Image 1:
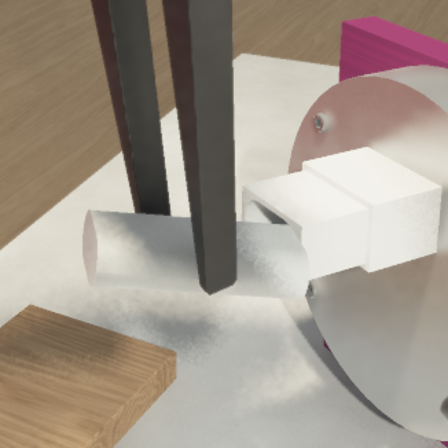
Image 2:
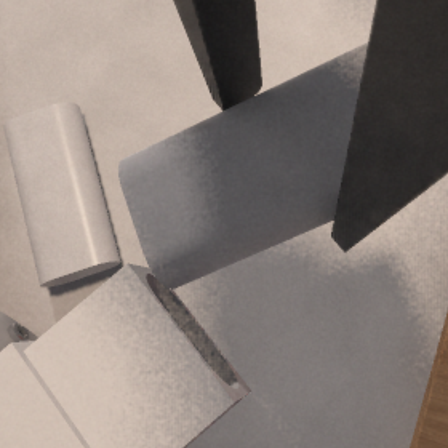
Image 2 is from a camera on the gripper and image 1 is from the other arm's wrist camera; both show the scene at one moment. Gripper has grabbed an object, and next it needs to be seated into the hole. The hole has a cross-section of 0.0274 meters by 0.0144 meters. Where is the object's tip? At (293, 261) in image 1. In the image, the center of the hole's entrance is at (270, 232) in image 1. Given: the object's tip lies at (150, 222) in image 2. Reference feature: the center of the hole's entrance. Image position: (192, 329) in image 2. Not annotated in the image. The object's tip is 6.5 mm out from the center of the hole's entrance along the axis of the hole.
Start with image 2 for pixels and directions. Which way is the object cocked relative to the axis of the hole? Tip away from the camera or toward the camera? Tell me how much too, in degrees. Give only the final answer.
Away, 14 degrees

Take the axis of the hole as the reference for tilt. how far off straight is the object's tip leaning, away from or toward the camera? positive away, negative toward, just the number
+14°
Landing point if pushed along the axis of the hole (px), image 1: (312, 255)
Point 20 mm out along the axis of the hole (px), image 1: (212, 247)
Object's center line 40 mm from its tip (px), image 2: (340, 136)

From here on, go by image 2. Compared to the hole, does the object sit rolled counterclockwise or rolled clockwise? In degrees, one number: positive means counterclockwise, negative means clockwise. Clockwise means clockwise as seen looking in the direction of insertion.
-1
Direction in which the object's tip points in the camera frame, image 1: [0.97, 0.11, 0.20]
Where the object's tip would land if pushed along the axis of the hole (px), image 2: (123, 244)

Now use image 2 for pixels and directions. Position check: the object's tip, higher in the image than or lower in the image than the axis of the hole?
Higher

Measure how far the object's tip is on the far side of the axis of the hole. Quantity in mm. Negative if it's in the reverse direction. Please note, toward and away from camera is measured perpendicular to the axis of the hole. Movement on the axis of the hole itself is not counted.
+2.5
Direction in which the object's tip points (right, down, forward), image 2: [-0.90, 0.40, 0.17]

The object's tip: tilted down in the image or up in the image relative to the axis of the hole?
Up

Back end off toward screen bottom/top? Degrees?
Toward screen bottom, 16°

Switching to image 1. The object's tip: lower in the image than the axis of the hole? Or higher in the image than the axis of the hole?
Lower

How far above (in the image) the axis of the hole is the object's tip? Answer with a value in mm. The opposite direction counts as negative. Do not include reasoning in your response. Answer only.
-9.5
